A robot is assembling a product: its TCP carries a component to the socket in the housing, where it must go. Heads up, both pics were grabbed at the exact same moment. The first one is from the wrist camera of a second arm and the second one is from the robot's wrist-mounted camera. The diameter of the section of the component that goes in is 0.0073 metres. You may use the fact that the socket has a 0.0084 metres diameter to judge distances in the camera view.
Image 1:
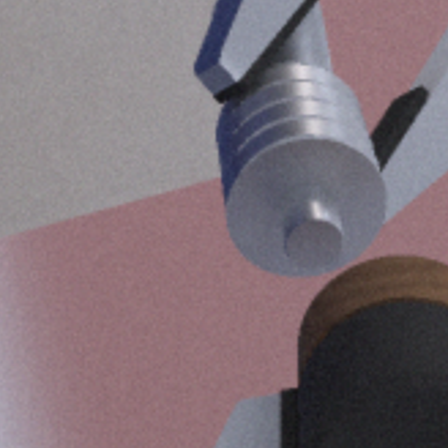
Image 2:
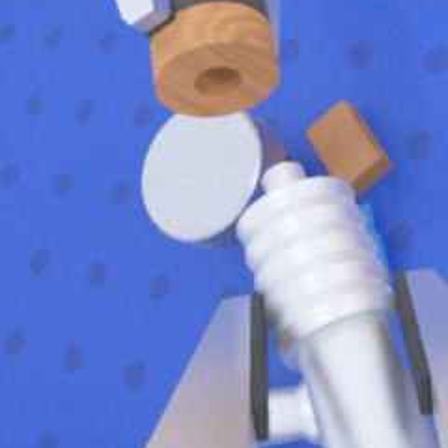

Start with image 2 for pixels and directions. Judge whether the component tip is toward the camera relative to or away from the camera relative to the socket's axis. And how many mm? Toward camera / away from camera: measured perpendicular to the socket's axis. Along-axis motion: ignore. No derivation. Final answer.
4.5 mm away
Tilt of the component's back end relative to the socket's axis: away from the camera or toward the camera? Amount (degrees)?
0°
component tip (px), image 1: (314, 244)
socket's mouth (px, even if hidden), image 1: (396, 343)
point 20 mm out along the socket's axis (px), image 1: (384, 256)
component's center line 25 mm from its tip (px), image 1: (293, 142)
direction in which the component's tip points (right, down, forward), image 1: [0.23, 0.38, -0.90]
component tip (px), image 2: (281, 174)
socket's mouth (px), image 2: (218, 81)
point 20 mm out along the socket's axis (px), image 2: (233, 178)
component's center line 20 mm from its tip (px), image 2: (319, 277)
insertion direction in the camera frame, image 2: [-0.23, -0.75, 0.62]
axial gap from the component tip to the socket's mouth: 18.2 mm
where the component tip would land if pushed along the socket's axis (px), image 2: (265, 88)
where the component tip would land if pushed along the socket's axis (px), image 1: (318, 323)
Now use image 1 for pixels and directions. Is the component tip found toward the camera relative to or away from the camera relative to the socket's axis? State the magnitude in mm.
3.7 mm toward
